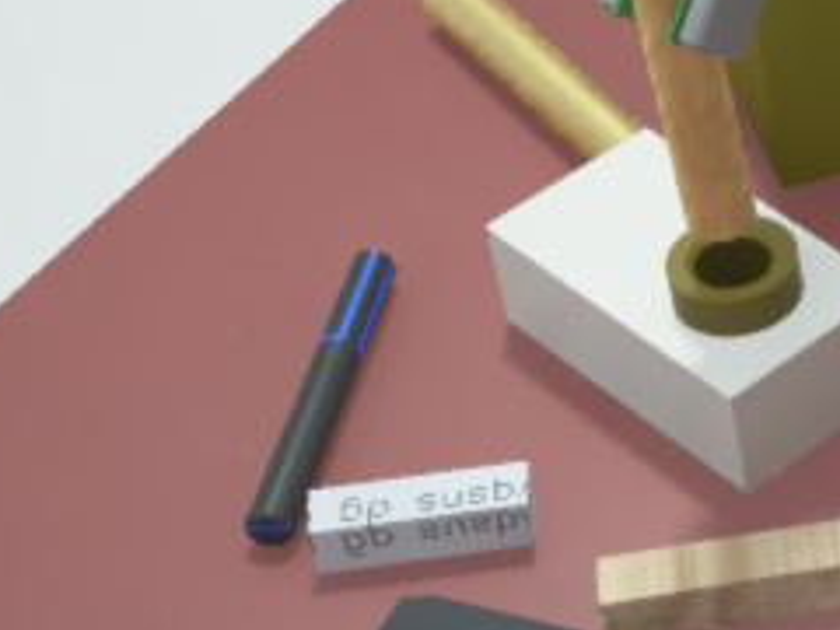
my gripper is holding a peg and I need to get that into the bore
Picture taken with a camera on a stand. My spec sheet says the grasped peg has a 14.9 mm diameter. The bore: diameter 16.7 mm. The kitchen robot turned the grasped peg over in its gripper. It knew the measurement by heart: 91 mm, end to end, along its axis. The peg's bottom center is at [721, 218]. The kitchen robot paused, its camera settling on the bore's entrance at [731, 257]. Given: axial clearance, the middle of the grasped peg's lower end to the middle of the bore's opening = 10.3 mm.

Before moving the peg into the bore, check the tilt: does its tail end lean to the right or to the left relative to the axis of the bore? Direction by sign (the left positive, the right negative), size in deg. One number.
2.0
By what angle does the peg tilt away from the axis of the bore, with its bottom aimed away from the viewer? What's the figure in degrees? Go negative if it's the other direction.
-1.5
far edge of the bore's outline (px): [727, 232]
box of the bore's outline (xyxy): [691, 231, 771, 283]
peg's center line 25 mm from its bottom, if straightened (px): [704, 125]
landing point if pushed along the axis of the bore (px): [728, 255]
